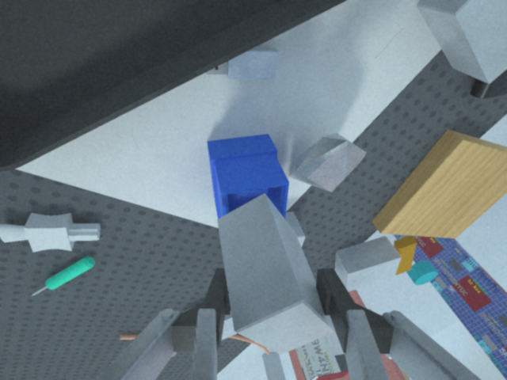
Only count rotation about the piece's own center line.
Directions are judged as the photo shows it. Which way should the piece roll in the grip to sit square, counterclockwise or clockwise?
Clockwise
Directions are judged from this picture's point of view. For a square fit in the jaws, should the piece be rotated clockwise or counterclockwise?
Clockwise
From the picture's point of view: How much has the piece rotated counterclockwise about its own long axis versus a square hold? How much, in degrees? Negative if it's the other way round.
29
